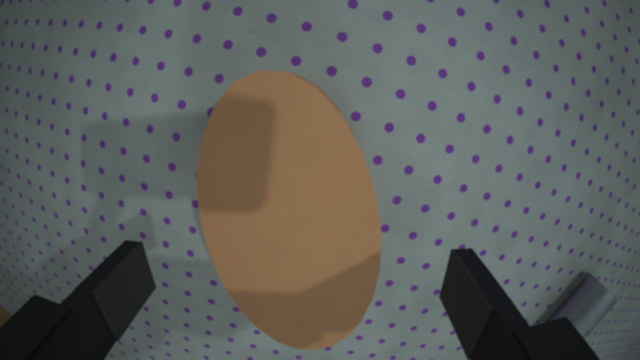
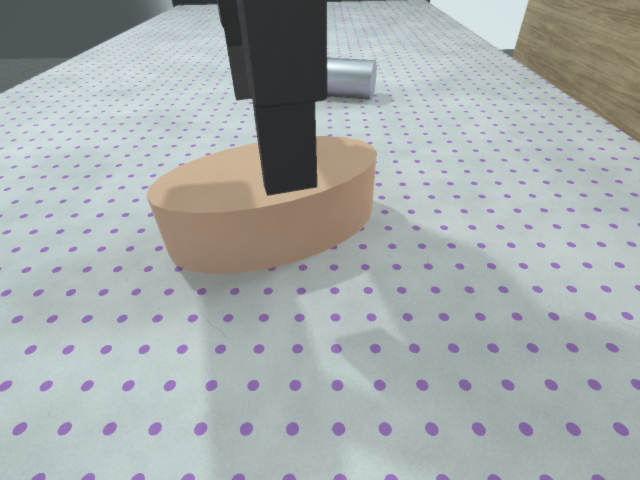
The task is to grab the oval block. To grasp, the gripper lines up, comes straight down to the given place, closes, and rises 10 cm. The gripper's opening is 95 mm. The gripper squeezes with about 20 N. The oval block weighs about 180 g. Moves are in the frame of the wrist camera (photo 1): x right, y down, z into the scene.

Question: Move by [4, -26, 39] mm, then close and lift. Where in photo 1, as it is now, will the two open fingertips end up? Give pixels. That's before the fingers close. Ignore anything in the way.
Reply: [201, 186] and [420, 187]

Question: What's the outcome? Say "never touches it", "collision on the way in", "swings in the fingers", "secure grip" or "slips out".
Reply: secure grip
